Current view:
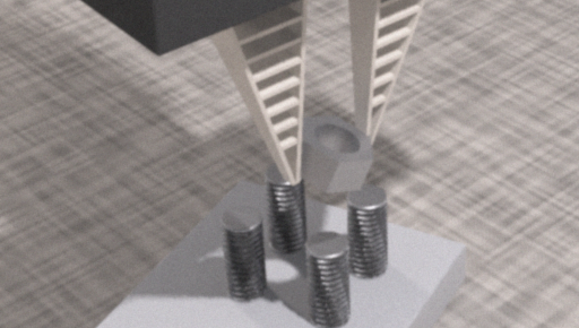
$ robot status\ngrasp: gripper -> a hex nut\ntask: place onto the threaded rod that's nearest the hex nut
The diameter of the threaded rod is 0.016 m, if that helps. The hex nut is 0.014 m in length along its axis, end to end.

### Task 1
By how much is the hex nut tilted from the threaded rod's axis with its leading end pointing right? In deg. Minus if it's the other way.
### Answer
-21
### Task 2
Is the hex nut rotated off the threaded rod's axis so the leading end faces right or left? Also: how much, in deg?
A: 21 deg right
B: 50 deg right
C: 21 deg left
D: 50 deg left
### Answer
C
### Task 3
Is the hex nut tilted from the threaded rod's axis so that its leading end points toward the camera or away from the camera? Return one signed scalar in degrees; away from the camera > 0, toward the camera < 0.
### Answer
-1
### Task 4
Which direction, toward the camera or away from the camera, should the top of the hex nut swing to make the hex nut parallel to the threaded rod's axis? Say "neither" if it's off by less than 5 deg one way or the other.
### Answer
neither
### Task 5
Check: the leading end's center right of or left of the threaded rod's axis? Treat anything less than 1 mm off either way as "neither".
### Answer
neither
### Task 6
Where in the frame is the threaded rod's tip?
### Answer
(327, 243)
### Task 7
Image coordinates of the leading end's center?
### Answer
(324, 169)
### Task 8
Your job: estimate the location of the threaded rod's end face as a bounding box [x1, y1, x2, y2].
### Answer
[307, 231, 347, 255]
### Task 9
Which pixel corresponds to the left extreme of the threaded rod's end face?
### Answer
(307, 244)
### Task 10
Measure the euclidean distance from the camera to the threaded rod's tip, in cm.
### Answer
50.2 cm
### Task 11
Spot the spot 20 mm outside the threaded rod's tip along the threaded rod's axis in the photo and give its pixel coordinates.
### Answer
(325, 199)
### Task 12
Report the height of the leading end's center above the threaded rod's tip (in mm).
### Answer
33
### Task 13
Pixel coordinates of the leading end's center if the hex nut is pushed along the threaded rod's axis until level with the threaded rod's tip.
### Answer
(327, 243)
